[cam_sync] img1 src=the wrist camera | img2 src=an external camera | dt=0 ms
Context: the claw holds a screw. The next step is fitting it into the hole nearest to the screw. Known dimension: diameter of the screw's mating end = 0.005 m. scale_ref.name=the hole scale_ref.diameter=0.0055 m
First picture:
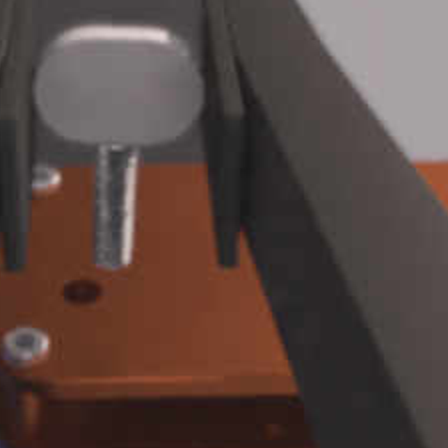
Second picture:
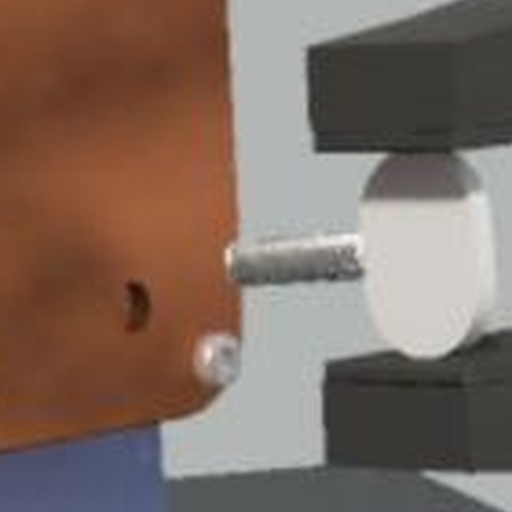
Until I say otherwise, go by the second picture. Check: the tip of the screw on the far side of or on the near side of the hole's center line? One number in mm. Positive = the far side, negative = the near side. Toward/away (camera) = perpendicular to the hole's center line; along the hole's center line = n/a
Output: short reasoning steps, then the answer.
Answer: The second picture: tip at (241, 263), hole at (132, 307)
The first picture: tip at (110, 258), hole at (81, 291)
Let g be the gap along the axis, d the offset away from the second picture's camera, and s the offset downward in the second picture
s ≈ -4.7 mm
In the second picture it looks 10.8 mm out along the axis: 0.72 g + 0.69 d + 0.01 s = 10.8
In the first picture it looks 4.0 mm out along the axis: 0.78 g - 0.62 d + 0.1 s = 4.0
Solving: g = 10.0 mm, d = 5.3 mm
=> 5.3
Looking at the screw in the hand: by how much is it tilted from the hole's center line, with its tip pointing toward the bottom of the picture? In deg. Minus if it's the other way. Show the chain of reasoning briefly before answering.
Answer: Tip at (241, 263)
30 mm back along its center line: (470, 249)
If it were straight, that would be at (473, 266)
The difference has a component of 17.2 px toward the top of the picture
At about 10.52 px/mm, that's 17.2 / 10.52 = 1.6 mm
Its tail end leans asin(1.6 / 30) = 3° that way, so its tip points toward the bottom of the picture
=> 3
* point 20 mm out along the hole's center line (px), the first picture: (77, 166)
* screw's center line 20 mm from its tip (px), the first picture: (117, 122)
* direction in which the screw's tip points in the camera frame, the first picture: [-0.06, 0.88, 0.46]
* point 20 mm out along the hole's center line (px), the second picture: (279, 311)
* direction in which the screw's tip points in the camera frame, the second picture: [-0.69, -0.05, 0.73]
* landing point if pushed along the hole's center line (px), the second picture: (169, 262)
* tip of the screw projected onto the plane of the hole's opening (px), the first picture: (112, 319)
